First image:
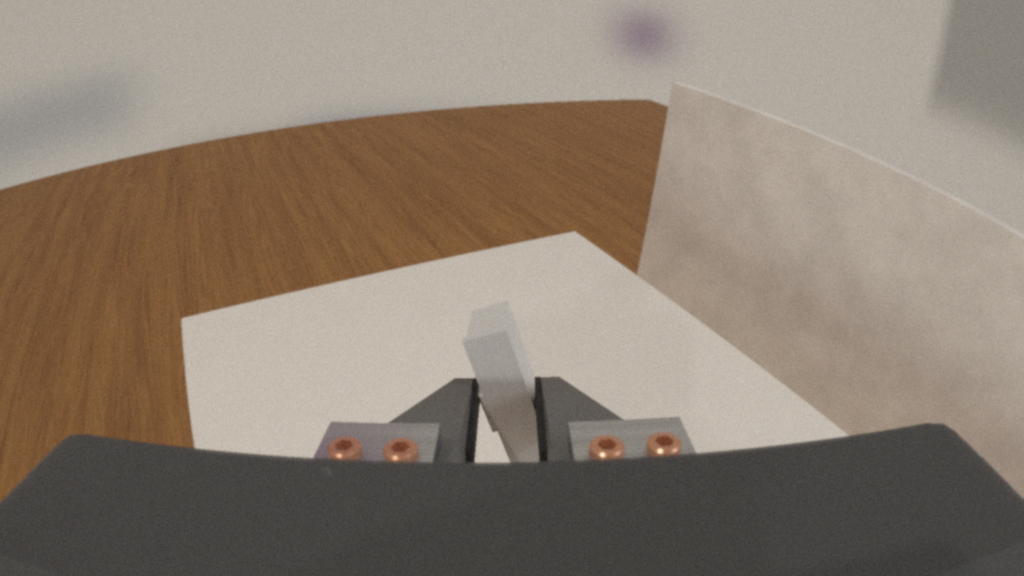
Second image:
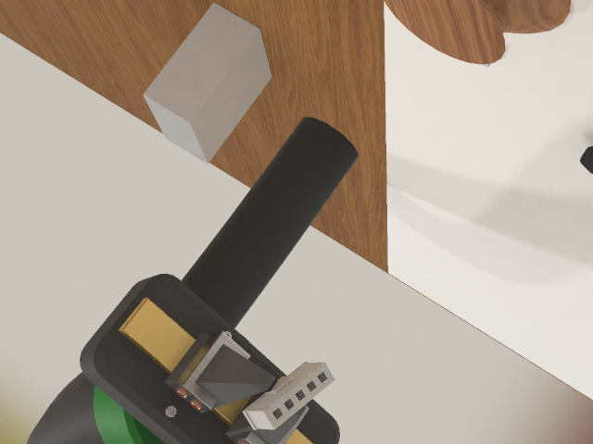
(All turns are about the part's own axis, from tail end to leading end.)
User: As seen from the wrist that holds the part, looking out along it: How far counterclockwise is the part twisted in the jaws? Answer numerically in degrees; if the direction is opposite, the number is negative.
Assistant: 17

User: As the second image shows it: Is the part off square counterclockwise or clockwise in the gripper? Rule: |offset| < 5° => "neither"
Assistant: Clockwise
